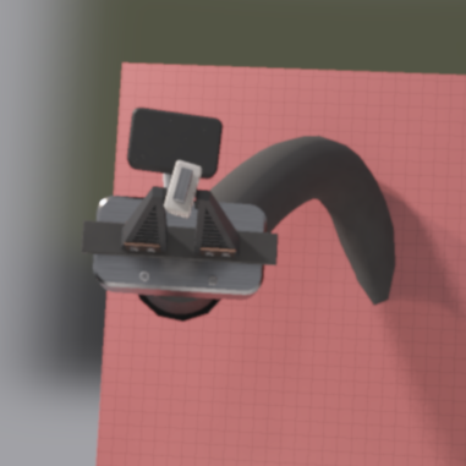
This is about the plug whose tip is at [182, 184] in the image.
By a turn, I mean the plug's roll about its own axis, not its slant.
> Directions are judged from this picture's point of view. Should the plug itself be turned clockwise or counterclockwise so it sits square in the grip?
counterclockwise
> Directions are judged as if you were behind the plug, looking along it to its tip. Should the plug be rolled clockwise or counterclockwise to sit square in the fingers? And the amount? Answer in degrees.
12° clockwise
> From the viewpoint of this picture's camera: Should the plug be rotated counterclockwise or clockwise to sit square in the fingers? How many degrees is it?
12° counterclockwise
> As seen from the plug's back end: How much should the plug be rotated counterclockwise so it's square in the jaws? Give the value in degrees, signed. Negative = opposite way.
-12
